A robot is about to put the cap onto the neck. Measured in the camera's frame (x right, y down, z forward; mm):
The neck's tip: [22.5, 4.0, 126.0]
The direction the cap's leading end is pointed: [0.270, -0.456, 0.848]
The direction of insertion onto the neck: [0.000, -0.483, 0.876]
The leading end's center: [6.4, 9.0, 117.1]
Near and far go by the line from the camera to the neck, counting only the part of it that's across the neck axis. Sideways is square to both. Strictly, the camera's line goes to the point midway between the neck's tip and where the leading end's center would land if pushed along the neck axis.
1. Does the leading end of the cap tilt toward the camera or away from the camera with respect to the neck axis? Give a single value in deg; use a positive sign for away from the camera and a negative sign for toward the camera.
4

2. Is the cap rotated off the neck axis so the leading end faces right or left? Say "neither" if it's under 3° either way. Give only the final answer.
right

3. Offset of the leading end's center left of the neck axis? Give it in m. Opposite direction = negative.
0.016
